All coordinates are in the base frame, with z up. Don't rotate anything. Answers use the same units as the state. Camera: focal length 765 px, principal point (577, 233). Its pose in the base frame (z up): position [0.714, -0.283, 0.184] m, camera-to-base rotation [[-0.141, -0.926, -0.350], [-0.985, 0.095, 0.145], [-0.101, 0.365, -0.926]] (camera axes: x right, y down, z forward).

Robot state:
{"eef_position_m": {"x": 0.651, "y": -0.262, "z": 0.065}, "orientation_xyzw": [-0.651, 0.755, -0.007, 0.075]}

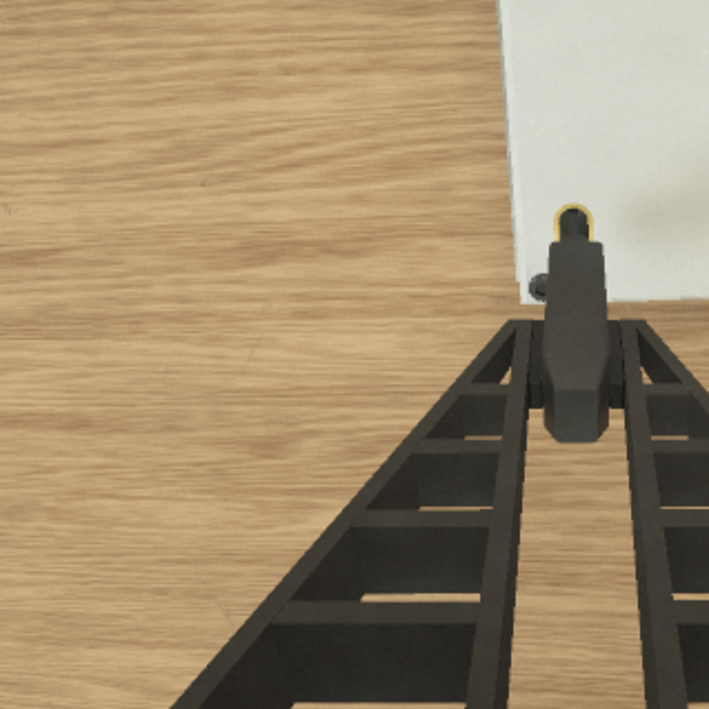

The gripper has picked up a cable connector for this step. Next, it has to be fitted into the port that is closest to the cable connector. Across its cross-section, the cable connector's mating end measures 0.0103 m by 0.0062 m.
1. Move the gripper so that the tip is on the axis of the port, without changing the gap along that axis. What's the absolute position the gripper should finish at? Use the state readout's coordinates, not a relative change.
{"x": 0.651, "y": -0.261, "z": 0.065}
